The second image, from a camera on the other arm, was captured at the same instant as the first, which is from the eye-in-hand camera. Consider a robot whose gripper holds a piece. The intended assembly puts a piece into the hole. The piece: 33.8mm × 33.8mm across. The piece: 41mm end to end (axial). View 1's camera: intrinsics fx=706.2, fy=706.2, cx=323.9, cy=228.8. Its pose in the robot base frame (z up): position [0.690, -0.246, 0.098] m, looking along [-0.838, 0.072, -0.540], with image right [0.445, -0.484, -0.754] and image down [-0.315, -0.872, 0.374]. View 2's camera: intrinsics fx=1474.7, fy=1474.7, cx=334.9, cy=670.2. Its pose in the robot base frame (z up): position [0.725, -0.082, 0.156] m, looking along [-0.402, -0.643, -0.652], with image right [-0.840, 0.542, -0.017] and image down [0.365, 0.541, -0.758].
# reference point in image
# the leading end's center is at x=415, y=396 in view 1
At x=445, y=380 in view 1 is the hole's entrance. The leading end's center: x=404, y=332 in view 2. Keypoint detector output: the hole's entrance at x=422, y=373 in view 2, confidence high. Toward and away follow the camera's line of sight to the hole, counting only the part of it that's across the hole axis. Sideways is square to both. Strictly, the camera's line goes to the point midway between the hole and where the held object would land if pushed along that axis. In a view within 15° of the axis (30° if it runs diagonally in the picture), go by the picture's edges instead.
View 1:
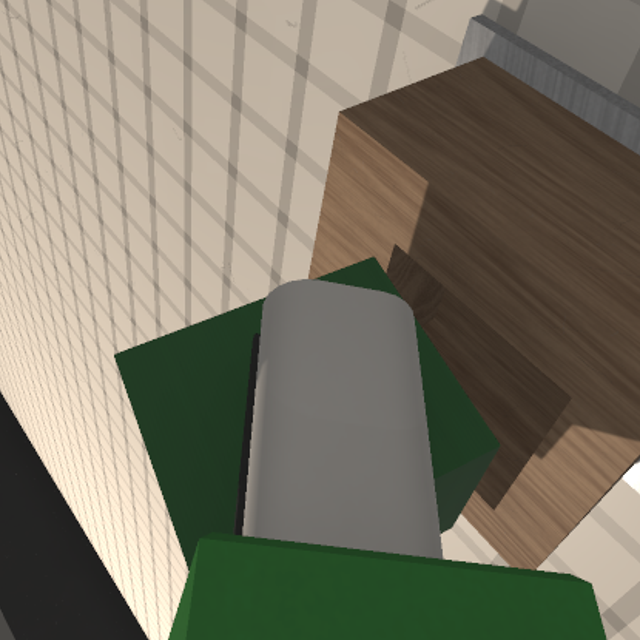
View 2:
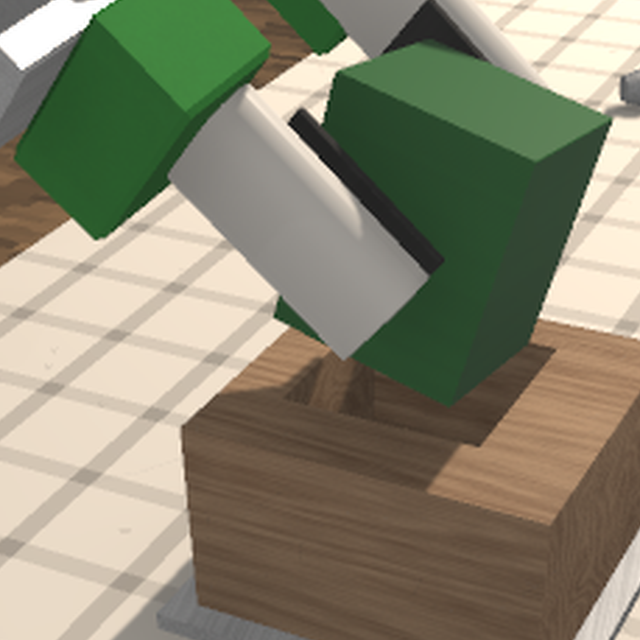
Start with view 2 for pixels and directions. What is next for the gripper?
Tilt the piece's tail end 16° left, pivoting on its leading end. Roll it 2° counterclockwise, as seen from its tail end. Move the piece 3.3 mm right and 5.3 mm to the far side. Then slide it straight in.
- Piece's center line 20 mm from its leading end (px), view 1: x=302, y=447
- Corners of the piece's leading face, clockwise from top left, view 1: x=374, y=256, x=501, y=445, x=453, y=527, x=357, y=362
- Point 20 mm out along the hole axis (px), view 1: x=363, y=442
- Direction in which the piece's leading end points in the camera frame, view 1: [0.89, -0.32, 0.32]
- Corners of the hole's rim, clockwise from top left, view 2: x=281, y=398, x=374, y=308, x=557, y=348, x=479, y=447
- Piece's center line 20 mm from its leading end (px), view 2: x=439, y=223
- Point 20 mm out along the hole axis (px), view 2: x=425, y=268
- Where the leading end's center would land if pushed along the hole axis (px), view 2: x=404, y=388
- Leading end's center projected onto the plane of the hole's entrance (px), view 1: x=459, y=363

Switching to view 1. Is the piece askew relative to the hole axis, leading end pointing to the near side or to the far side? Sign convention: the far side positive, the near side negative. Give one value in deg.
-12

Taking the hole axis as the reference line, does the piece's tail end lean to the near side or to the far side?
Far side

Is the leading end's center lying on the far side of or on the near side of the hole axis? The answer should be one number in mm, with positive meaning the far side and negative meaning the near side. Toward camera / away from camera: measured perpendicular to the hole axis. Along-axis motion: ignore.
-6.1
